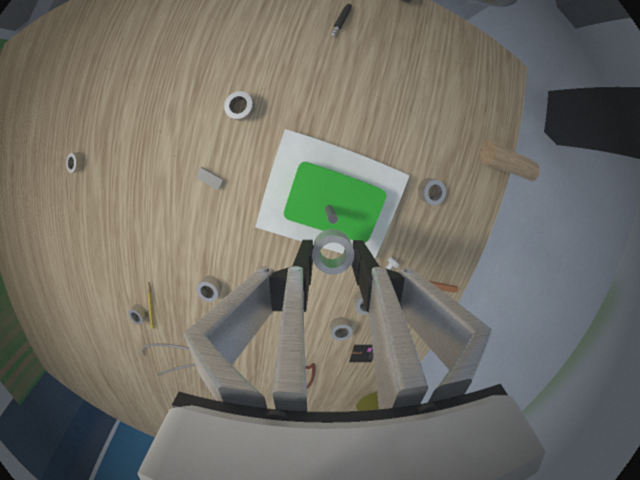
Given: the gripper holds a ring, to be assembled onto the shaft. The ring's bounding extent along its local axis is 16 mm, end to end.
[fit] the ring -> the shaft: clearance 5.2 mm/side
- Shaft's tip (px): (333, 218)
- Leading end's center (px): (332, 247)
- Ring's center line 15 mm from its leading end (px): (333, 255)
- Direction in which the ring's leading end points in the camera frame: [0.03, -0.30, 0.95]
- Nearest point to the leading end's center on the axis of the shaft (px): (334, 223)
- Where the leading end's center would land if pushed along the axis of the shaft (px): (330, 241)
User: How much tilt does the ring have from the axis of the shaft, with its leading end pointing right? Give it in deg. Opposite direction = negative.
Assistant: 3
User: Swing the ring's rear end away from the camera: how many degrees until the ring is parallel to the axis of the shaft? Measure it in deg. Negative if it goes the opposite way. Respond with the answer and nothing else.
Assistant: 4
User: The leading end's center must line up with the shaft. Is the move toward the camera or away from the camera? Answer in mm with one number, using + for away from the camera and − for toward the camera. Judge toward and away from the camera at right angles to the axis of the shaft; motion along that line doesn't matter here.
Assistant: -16.7
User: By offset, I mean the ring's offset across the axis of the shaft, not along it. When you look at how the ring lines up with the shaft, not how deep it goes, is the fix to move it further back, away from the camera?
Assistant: No
